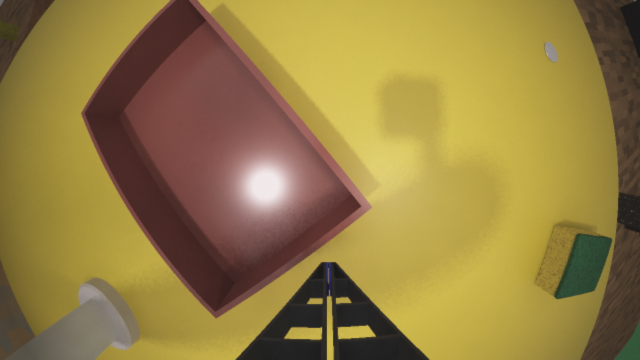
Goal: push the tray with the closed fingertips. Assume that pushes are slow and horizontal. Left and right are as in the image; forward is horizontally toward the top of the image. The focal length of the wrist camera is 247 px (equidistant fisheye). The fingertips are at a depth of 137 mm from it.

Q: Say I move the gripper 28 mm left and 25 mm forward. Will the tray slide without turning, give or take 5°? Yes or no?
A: Yes

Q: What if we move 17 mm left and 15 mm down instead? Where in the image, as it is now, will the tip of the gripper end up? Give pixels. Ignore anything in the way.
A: [302, 258]
